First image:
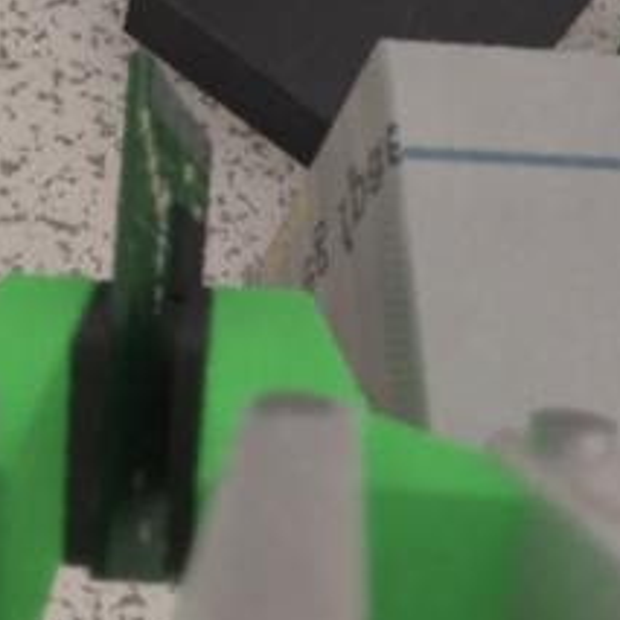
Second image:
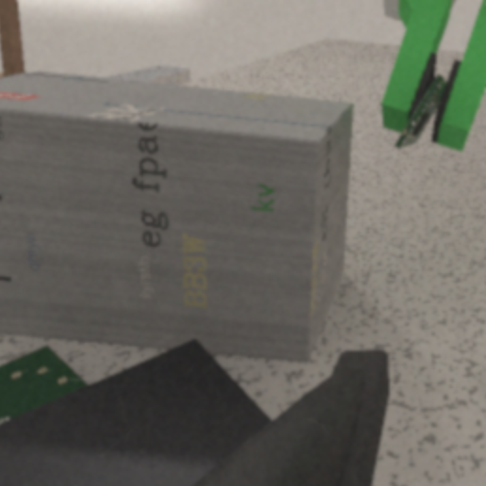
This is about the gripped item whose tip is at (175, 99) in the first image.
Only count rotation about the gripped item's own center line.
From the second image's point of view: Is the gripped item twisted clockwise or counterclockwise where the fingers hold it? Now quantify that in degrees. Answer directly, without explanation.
Clockwise, 15 degrees
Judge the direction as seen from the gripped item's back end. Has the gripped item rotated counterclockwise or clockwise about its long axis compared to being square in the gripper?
Counterclockwise
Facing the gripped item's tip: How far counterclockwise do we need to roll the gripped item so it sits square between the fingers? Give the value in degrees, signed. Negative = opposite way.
15
